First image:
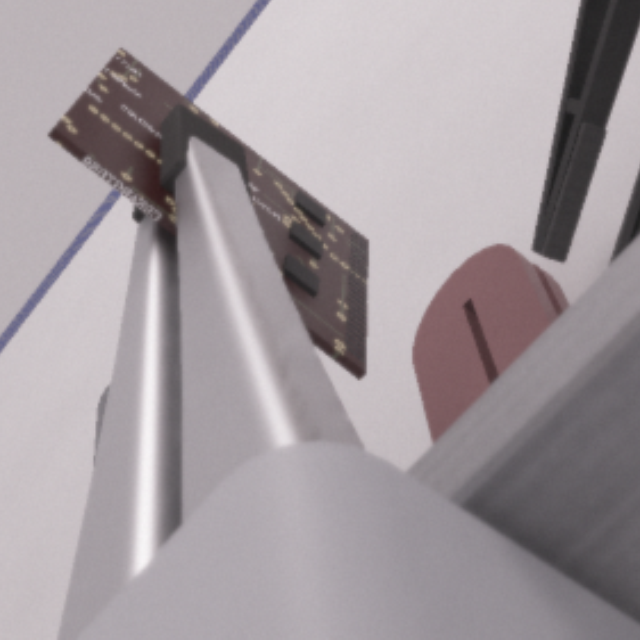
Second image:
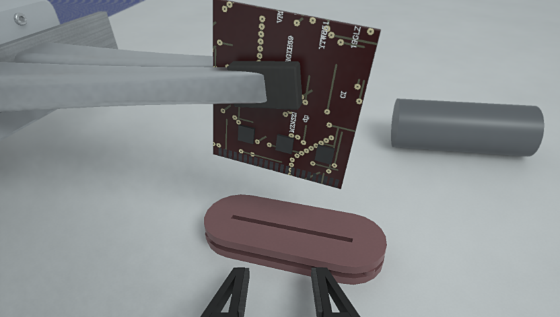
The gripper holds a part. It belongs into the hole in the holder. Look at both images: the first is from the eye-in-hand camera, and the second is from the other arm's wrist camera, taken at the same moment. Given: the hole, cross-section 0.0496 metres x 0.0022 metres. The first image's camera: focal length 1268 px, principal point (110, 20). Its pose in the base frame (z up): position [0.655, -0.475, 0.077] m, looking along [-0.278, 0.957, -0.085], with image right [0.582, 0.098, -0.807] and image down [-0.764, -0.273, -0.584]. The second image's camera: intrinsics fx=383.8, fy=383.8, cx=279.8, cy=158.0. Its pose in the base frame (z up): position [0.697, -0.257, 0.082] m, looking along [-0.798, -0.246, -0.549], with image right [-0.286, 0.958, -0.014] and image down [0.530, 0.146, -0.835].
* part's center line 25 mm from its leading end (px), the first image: (239, 204)
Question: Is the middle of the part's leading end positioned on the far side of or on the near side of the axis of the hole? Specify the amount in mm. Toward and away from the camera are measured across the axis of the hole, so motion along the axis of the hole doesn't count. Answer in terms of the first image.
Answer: near side, 5.1 mm
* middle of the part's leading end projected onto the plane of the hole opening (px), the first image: (496, 396)
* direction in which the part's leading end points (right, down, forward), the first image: [0.79, 0.61, -0.03]
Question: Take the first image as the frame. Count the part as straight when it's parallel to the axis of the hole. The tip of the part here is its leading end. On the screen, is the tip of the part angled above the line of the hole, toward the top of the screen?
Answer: No
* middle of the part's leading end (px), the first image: (365, 302)
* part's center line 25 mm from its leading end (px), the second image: (282, 109)
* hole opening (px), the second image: (289, 228)
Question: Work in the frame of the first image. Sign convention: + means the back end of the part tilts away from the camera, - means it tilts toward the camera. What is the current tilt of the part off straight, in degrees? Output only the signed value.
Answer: +6
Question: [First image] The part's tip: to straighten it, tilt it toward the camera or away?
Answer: Away, by 6°.
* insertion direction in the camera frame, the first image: [0.81, 0.58, 0.08]
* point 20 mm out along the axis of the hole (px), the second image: (289, 188)
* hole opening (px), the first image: (492, 375)
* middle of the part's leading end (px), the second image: (275, 170)
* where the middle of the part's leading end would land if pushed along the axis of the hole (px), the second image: (276, 224)
